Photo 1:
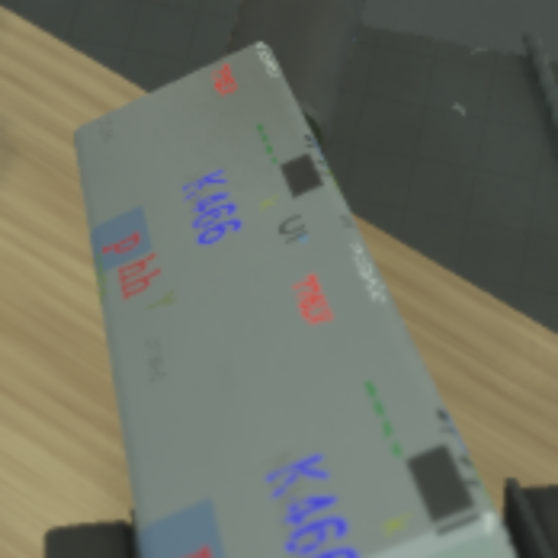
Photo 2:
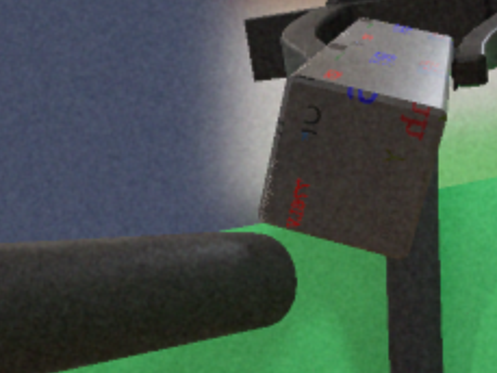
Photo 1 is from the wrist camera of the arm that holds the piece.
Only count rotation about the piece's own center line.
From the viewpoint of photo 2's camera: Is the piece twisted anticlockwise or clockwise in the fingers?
Clockwise
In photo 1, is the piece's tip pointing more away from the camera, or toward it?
Away
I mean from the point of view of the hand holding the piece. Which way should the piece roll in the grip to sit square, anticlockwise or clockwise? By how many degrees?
Clockwise, 21 degrees
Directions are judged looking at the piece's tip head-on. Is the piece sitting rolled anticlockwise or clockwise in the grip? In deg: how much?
Clockwise, 21 degrees
